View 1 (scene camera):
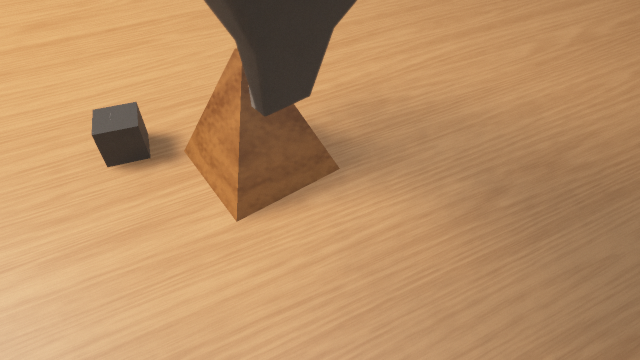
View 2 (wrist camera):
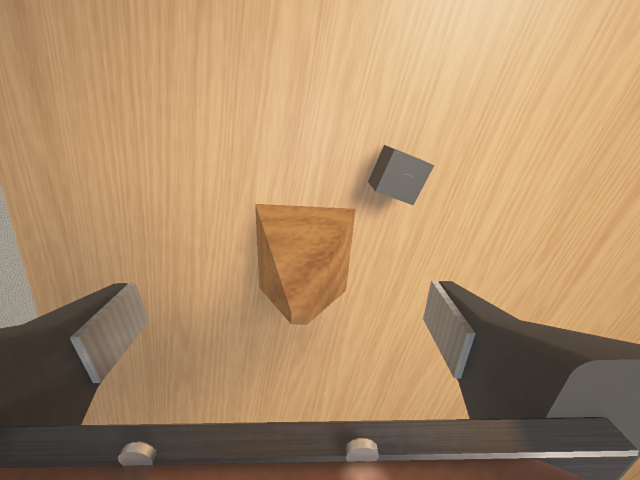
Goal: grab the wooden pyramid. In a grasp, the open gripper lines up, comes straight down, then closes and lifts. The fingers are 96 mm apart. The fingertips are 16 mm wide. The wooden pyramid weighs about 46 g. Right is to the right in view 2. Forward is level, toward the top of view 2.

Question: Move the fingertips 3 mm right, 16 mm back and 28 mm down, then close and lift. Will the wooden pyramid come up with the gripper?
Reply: Yes

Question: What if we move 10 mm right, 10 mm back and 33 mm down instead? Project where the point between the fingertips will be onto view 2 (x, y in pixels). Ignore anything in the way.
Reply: (316, 273)

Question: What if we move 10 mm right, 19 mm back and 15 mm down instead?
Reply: (315, 314)

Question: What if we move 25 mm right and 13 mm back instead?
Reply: (357, 328)

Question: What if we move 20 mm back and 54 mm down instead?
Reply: (297, 268)

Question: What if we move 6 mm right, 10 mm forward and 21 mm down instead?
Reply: (306, 246)

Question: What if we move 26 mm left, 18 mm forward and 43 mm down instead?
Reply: (234, 210)

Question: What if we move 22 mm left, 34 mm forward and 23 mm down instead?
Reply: (224, 186)

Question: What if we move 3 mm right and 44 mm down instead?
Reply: (300, 243)
